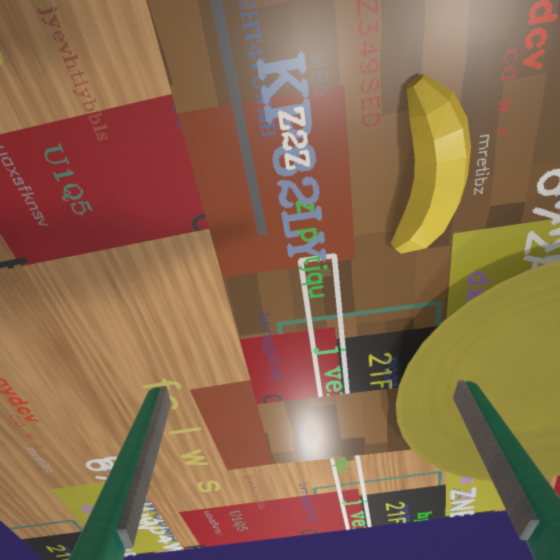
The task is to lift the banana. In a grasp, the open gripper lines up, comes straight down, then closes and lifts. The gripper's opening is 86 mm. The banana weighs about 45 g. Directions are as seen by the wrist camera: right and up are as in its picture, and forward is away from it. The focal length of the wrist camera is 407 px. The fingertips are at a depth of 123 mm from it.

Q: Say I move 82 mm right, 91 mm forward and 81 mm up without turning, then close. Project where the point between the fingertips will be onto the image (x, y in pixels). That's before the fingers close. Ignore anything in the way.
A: (454, 189)

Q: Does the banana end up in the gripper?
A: No
